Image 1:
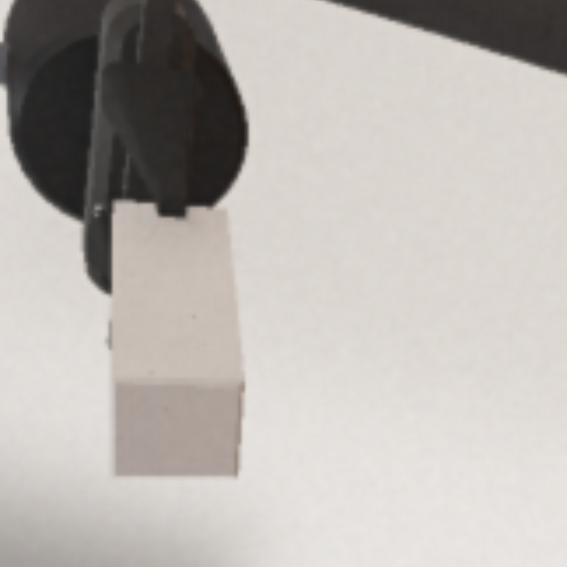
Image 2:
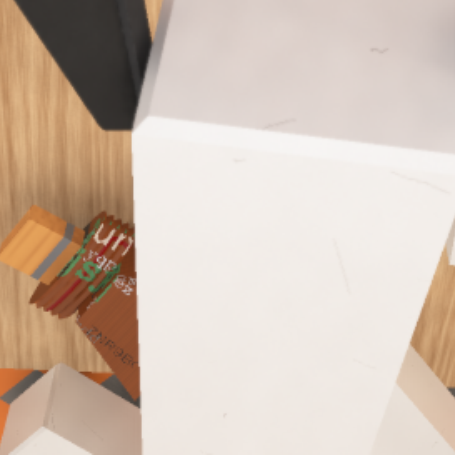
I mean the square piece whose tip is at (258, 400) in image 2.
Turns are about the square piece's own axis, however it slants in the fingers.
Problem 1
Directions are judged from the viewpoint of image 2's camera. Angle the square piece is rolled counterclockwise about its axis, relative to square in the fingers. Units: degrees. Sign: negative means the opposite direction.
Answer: -5
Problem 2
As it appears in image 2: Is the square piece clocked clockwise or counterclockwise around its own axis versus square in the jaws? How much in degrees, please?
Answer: clockwise, 5°
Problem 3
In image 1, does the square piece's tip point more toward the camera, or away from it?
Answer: toward
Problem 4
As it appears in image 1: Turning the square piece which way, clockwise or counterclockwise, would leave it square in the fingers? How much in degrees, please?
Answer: clockwise, 5°
